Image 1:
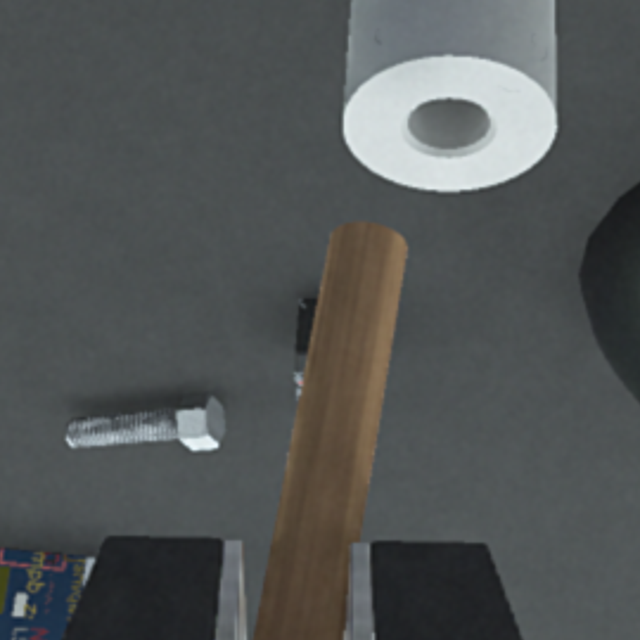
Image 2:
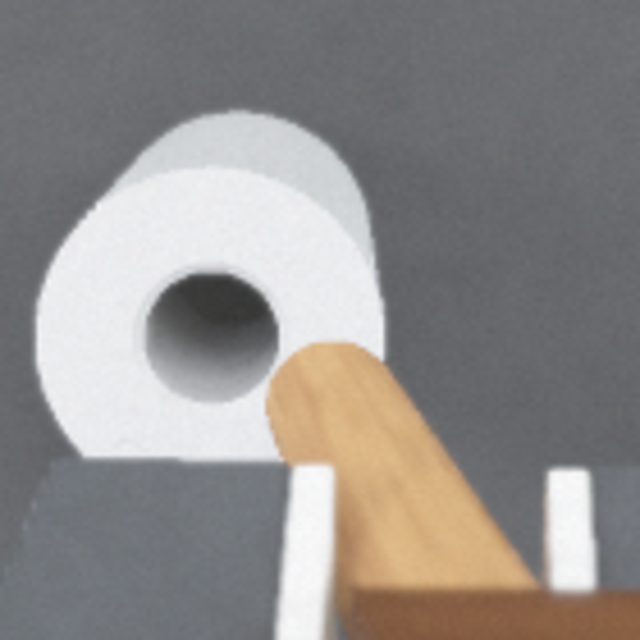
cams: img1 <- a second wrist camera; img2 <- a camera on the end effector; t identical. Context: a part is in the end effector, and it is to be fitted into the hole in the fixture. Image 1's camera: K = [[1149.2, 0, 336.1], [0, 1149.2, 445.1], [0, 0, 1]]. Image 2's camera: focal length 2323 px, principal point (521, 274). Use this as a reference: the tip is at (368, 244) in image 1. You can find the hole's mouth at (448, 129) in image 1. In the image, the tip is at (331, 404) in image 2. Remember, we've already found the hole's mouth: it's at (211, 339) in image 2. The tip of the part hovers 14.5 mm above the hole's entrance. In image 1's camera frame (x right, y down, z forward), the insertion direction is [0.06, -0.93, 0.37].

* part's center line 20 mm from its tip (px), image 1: (333, 439)
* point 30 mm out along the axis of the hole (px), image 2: (179, 444)
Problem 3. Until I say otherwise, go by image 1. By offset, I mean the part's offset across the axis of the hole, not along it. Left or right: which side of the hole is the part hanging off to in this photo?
left
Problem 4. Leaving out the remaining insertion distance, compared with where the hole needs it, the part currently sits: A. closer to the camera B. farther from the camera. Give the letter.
A
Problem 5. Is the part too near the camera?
Yes
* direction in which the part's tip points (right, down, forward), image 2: [-0.18, -0.14, 0.97]
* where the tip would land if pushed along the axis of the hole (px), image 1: (376, 116)
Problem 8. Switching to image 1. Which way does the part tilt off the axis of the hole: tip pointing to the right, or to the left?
right
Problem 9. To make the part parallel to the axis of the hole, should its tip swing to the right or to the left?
left
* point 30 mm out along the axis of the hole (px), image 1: (440, 406)
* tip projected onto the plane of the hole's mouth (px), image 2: (331, 358)
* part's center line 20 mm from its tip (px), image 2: (376, 490)
